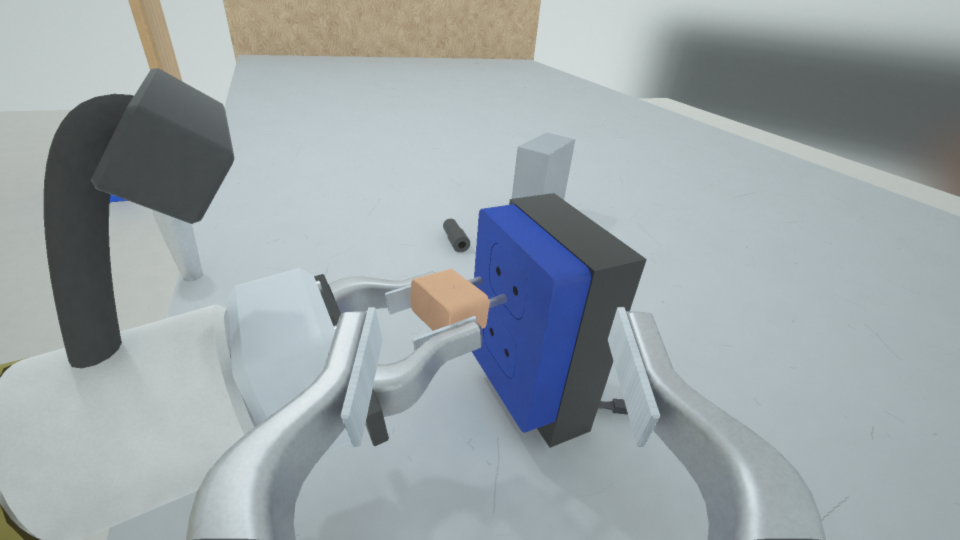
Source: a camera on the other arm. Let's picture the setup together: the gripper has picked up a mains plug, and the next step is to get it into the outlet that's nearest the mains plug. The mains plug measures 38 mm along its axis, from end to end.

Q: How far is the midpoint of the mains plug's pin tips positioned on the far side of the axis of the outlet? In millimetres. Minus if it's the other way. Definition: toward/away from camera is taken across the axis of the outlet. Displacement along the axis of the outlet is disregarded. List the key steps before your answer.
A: Tip at (492, 288), outlet at (506, 280)
Gap along the axis ≈ 10.9 mm
Pushed straight in, it lands at (511, 284)
Its miss has a component of 3.9 px toward the camera
Scale that way ≈ 0.86 px/mm
Offset = 3.9 / 0.86 = 4.5 mm
=> -4.5
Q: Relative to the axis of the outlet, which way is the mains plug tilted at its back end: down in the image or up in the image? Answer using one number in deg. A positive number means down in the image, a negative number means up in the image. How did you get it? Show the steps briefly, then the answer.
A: Tip at (492, 288)
30 mm back along its center line: (443, 305)
If it were straight, that would be at (436, 301)
The difference has a component of 5.2 px down in the image
At about 2.12 px/mm, that's 5.2 / 2.12 = 2.5 mm
Its back end leans asin(2.5 / 30) = 5° that way, so its tip points up in the image
=> 5
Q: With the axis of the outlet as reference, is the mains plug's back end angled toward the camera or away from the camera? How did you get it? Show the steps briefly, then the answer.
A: Tip at (492, 288)
30 mm back along its center line: (443, 305)
If it were straight, that would be at (436, 301)
The difference has a component of 4.0 px toward the camera
At about 0.63 px/mm, that's 4.0 / 0.63 = 6.3 mm
Its back end leans asin(6.3 / 30) = 12° that way, so its tip points away from the camera
=> Toward
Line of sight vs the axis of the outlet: 64°
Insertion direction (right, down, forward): [0.90, -0.18, 0.39]
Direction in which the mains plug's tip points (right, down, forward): [0.78, -0.23, 0.58]
